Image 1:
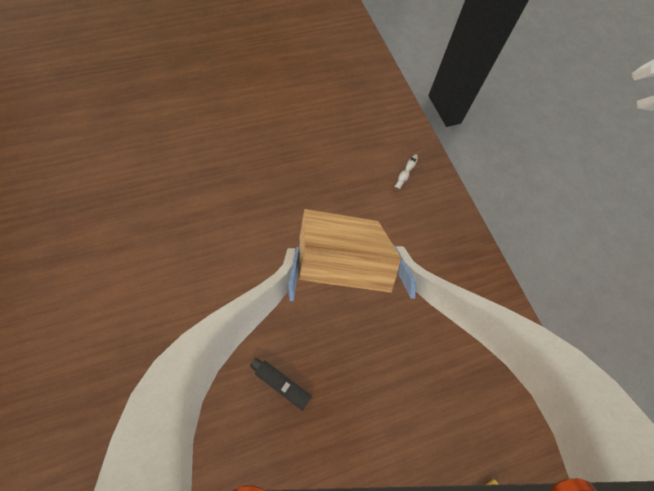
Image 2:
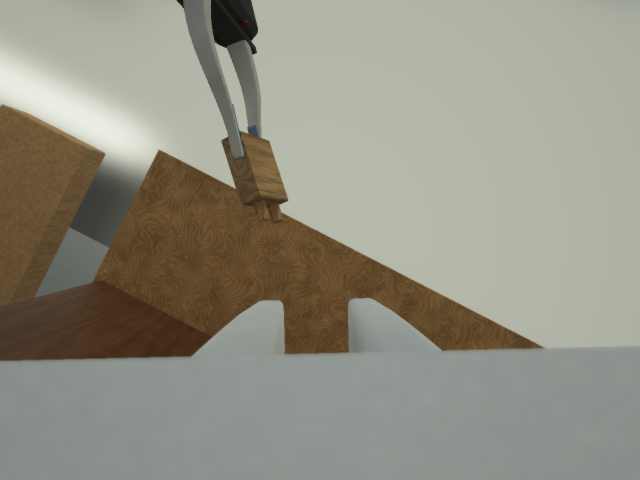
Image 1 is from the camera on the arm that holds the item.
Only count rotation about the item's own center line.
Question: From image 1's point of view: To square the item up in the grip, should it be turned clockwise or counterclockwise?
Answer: Counterclockwise
